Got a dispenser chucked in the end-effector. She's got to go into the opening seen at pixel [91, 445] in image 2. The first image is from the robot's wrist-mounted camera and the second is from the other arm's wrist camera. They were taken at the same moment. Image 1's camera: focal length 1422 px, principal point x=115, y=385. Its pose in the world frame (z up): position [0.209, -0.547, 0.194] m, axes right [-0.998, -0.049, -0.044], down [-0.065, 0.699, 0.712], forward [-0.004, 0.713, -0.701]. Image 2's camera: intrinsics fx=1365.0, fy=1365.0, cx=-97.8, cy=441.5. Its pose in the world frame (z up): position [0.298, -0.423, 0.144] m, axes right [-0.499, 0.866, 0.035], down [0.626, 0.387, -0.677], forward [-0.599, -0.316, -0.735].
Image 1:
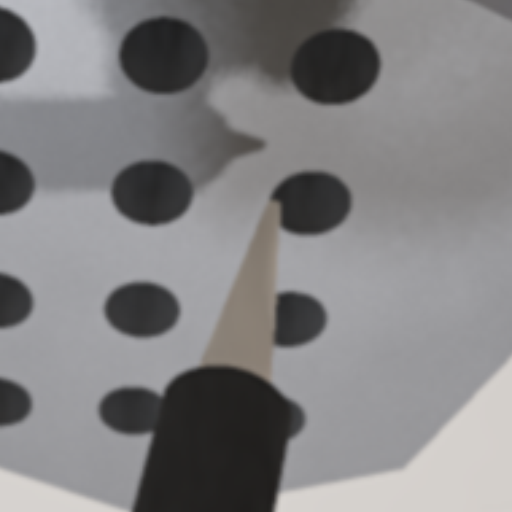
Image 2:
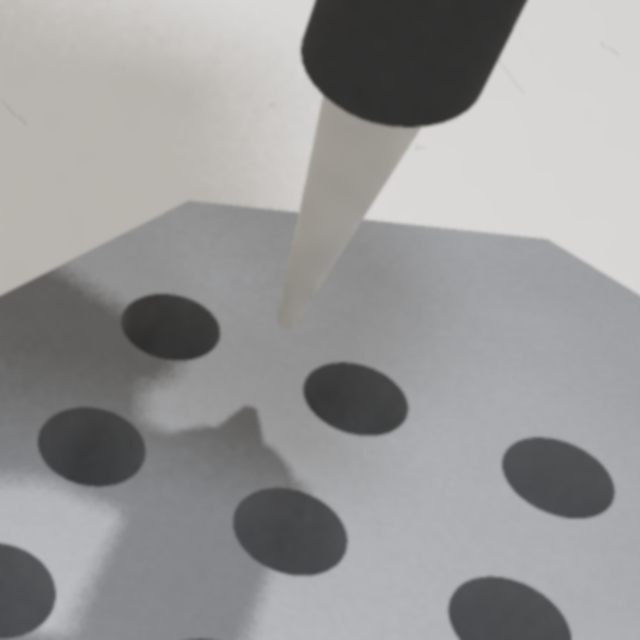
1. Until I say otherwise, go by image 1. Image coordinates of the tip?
x=273, y=206
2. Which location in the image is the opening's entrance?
x=163, y=56
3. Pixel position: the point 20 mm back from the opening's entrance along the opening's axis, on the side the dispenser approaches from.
x=160, y=153
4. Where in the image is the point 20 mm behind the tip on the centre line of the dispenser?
x=247, y=320
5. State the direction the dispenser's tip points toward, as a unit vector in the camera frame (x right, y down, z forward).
[0.22, -0.74, 0.64]
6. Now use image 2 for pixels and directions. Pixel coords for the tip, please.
x=286, y=321
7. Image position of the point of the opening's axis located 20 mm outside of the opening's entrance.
x=121, y=299
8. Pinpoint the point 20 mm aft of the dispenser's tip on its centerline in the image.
x=342, y=183
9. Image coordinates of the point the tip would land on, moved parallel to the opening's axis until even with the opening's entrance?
x=259, y=405
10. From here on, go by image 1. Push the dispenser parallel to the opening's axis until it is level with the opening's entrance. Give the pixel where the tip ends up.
x=270, y=148
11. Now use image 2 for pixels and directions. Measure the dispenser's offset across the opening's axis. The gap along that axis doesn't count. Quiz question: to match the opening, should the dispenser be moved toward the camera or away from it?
Toward it
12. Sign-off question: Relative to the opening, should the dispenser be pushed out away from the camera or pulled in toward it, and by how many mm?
In toward the camera, 11.9 mm
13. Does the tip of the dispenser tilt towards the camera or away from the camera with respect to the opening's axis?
away
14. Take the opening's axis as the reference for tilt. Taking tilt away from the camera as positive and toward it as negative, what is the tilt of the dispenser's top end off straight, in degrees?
-11°
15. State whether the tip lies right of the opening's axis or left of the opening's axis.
right
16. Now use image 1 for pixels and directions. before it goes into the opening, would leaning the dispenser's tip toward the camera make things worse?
yes
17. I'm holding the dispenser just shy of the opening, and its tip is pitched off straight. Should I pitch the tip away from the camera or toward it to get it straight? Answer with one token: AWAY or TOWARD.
AWAY
